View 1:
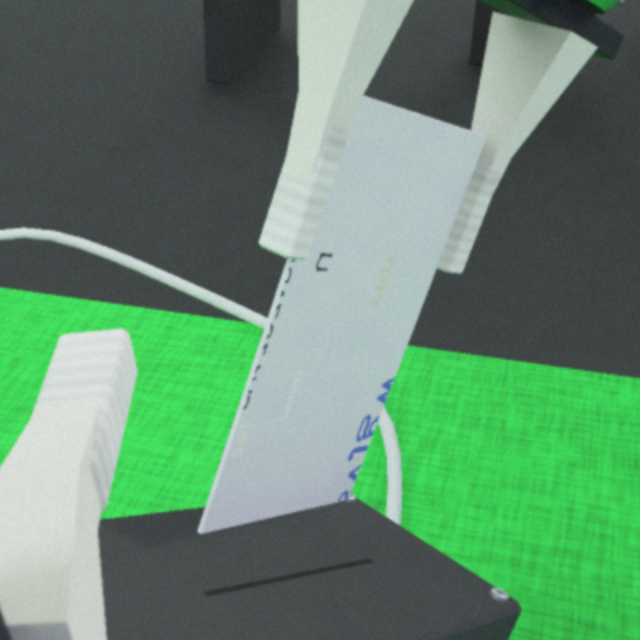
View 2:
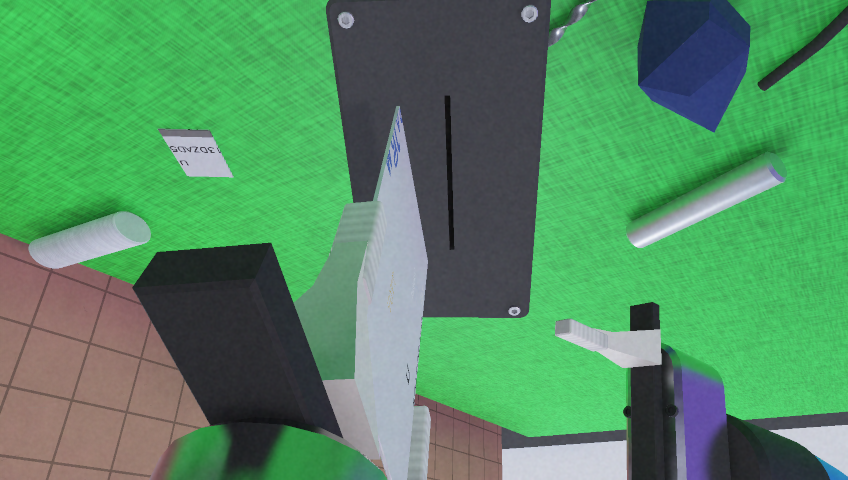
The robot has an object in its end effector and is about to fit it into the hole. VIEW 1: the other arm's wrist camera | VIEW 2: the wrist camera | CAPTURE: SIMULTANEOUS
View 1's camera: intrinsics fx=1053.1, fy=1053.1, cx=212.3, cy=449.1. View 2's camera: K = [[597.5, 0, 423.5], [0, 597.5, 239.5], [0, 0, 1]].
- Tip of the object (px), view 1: x=279, y=514
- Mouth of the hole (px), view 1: x=295, y=575
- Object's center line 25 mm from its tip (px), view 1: x=317, y=409
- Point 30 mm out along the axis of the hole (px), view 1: x=343, y=448
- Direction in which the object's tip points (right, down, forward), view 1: [-0.29, 0.89, 0.34]
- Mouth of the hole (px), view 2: x=449, y=179
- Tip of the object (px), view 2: x=413, y=190
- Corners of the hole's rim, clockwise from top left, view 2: x=444, y=98, x=450, y=98, x=454, y=248, x=449, y=248
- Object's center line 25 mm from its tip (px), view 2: x=406, y=239
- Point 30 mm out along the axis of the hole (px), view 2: x=446, y=236
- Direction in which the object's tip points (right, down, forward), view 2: [0.06, -0.59, 0.80]
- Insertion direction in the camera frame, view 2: [0.06, -0.59, 0.80]
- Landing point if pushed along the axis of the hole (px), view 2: x=415, y=175
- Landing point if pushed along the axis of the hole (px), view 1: x=266, y=549
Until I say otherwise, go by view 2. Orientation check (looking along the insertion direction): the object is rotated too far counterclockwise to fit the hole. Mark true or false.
True
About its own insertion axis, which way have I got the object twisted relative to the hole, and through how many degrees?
Counterclockwise, through 5 degrees.
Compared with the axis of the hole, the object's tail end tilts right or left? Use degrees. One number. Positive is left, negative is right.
0
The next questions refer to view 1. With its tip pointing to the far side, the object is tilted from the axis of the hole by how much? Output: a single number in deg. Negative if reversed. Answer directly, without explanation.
0
